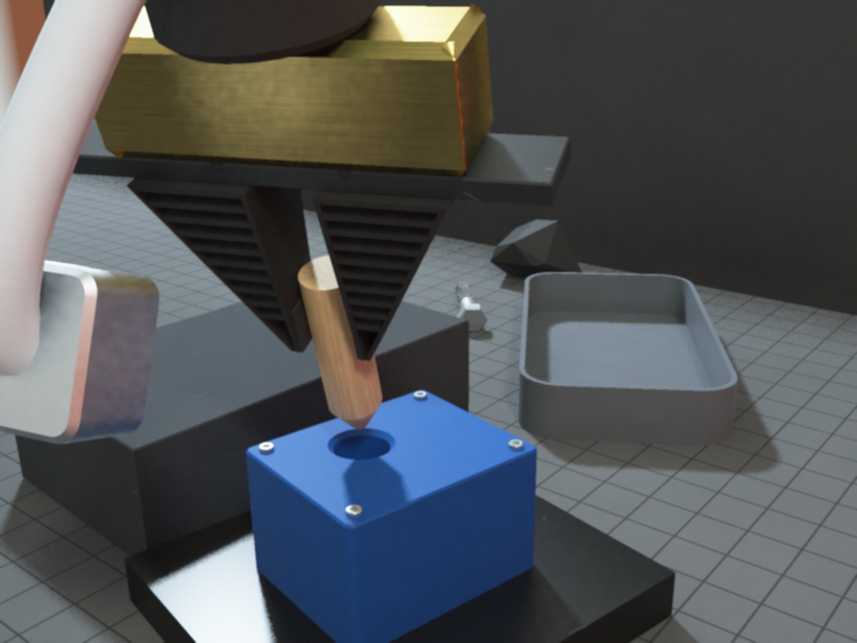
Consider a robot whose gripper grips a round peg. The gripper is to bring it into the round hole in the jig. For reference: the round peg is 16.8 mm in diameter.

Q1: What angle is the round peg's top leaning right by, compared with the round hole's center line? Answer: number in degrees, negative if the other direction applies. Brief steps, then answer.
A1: Bottom at (360, 424)
50 mm back along its center line: (333, 297)
If it were straight, that would be at (353, 272)
The difference has a component of 21.0 px left
At about 3.45 px/mm, that's 21.0 / 3.45 = 6.1 mm
Its top leans asin(6.1 / 50) = 7° that way, so its bottom points right
=> -7
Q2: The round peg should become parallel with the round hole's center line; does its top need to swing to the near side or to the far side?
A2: far side
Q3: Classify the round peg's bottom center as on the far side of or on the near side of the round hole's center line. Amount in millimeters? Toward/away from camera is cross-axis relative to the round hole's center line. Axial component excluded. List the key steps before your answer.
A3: Bottom at (360, 424), round hole at (361, 443)
Gap along the axis ≈ 6.6 mm
Pushed straight in, it lands at (360, 442)
Its miss has a component of 0.8 px to the far side
Scale that way ≈ 1.45 px/mm
Offset = 0.8 / 1.45 = 0.6 mm
=> 0.6 mm to the far side
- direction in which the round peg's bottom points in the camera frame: [0.11, 0.78, 0.61]
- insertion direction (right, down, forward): [0.01, 0.94, 0.34]
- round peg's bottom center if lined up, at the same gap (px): (360, 424)
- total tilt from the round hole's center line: 19 degrees
